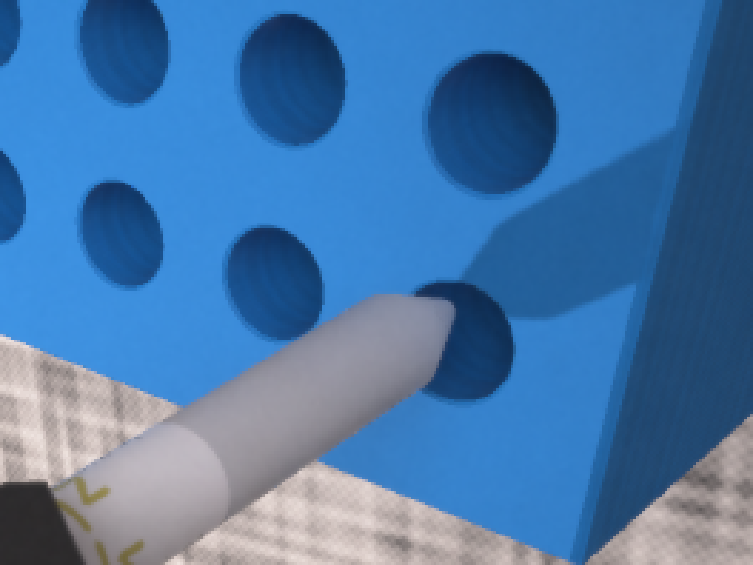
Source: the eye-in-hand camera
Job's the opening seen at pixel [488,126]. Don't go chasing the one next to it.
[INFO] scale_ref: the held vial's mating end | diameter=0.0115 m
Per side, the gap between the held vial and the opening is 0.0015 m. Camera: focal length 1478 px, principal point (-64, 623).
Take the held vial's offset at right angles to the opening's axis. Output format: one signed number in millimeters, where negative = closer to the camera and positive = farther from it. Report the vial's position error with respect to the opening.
15
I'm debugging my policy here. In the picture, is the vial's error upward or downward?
Downward
